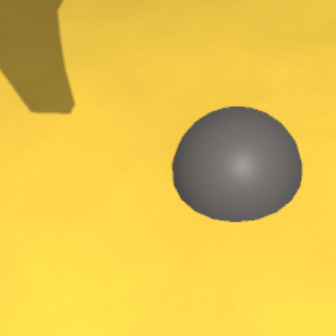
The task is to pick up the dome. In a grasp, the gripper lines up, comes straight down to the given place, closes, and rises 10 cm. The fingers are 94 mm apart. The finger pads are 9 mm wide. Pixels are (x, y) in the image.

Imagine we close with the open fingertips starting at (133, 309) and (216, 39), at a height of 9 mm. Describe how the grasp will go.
It slips out as the fingers close.
